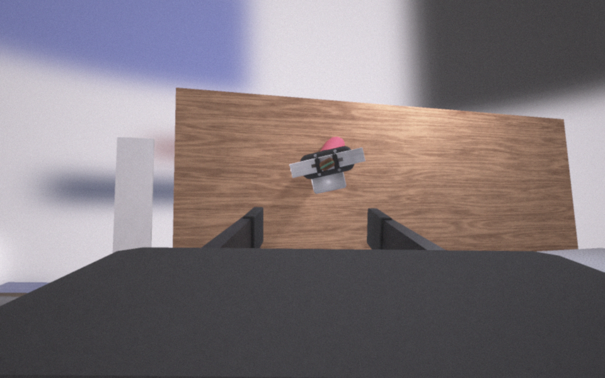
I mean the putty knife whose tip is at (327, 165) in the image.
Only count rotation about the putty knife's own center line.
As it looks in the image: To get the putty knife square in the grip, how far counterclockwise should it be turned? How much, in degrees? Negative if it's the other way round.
-15
